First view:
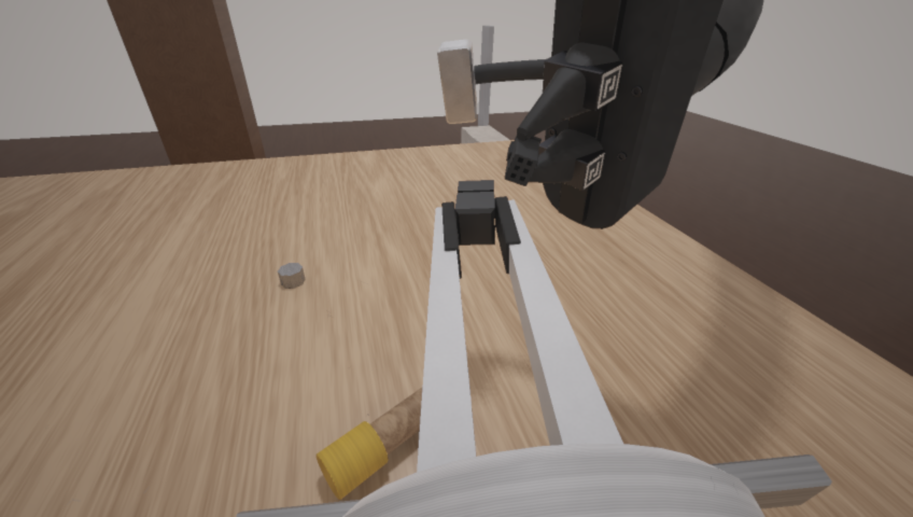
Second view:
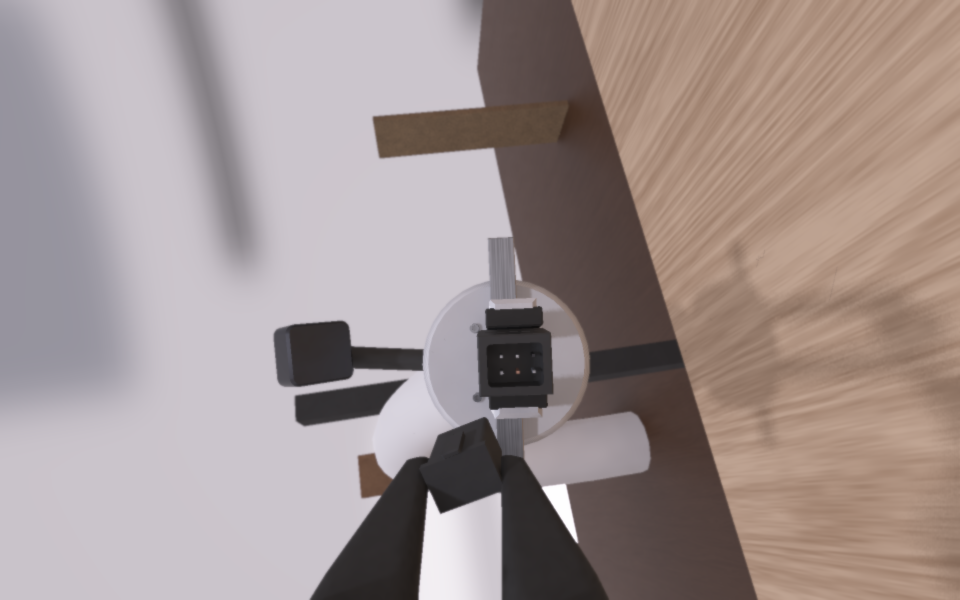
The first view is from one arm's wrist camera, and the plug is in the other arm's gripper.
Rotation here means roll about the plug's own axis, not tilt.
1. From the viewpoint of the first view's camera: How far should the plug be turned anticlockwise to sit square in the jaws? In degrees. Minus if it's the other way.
20

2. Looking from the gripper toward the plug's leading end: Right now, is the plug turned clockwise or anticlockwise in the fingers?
anticlockwise
